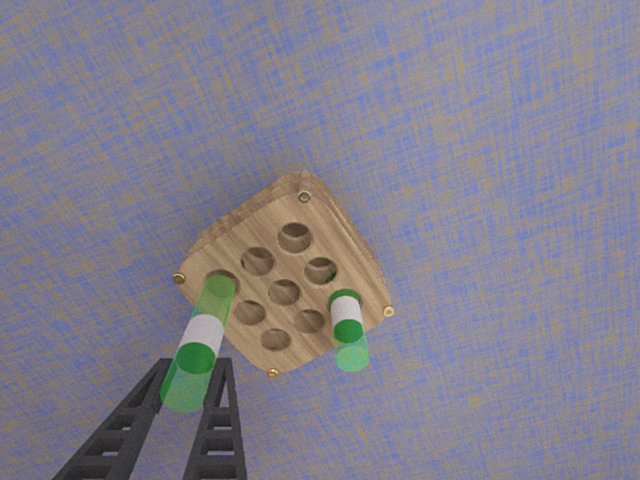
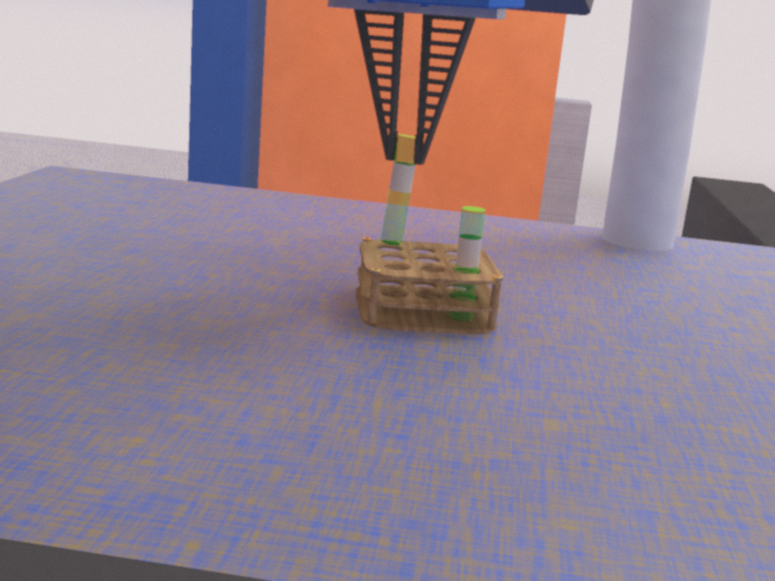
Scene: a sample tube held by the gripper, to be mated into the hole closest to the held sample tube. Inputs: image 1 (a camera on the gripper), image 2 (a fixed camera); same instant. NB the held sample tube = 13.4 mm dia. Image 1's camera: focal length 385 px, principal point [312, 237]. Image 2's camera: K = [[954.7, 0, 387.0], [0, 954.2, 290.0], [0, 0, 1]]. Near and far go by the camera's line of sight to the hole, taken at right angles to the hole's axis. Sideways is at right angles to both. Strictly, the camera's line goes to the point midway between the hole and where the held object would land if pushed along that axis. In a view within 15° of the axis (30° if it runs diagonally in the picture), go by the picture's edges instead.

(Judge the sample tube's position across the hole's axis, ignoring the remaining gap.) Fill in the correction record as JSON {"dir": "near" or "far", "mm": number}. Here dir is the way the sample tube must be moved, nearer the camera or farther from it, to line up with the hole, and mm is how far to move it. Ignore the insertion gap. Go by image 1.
{"dir": "far", "mm": 1.1}
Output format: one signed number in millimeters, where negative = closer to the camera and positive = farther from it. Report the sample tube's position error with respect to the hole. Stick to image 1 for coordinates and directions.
-1.1
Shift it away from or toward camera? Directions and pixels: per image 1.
Away
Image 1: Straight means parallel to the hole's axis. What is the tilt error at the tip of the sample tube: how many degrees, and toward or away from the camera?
5° away from the camera
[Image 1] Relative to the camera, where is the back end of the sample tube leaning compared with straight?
Toward the camera
